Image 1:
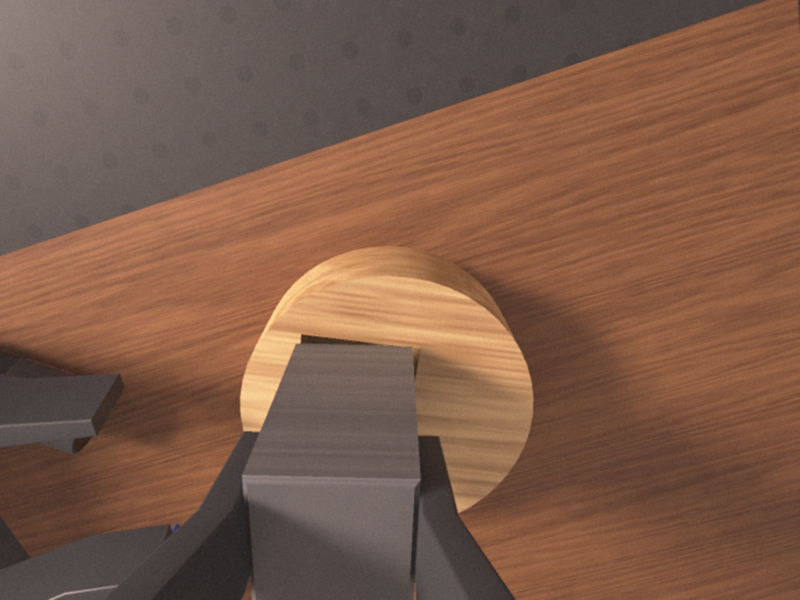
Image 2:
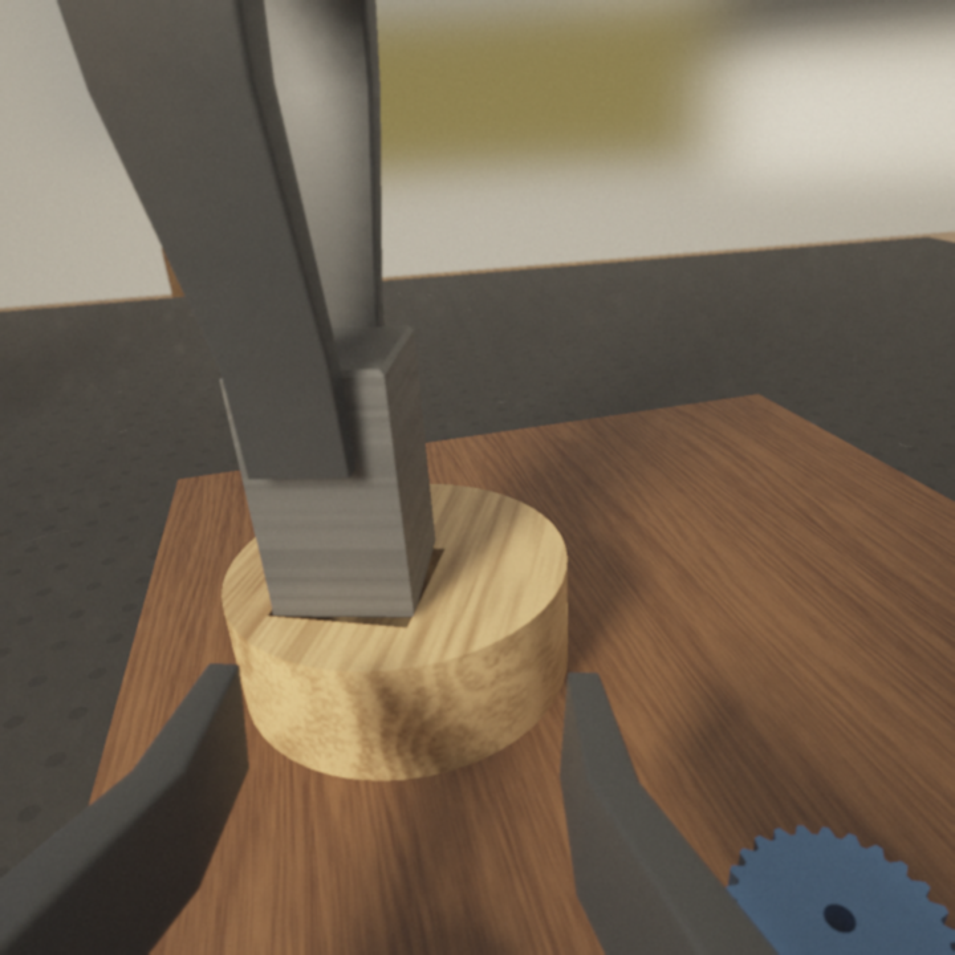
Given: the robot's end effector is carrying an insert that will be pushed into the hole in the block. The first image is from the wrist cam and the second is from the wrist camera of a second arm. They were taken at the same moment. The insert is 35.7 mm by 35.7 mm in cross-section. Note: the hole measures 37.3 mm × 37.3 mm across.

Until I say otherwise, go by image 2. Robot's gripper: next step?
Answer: Roll the insert 6° clockwise, as seen from its tail end. Then guide it straight in.
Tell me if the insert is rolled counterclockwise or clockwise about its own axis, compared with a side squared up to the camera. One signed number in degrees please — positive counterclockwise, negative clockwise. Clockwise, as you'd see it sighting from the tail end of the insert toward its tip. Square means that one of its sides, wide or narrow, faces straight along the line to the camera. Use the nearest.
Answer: -19
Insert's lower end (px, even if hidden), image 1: (354, 393)
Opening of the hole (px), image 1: (354, 393)
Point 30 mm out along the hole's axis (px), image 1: (347, 450)
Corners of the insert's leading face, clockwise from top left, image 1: (300, 345), (408, 348), (404, 439), (303, 436)
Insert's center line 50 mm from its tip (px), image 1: (338, 503)
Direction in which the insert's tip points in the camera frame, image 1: [-0.01, -0.35, 0.94]
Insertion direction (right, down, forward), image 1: [-0.02, -0.35, 0.94]
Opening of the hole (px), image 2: (361, 580)
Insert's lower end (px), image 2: (360, 578)
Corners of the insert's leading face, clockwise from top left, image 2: (318, 546), (431, 546), (410, 617), (280, 616)
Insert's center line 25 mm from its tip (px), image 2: (347, 497)
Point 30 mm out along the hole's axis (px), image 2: (346, 480)
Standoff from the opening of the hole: 0.5 mm
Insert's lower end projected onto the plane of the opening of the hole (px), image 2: (361, 580)
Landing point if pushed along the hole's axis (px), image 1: (354, 393)
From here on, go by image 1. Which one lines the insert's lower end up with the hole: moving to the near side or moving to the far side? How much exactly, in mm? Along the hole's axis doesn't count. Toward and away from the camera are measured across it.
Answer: Far side, 0.1 mm
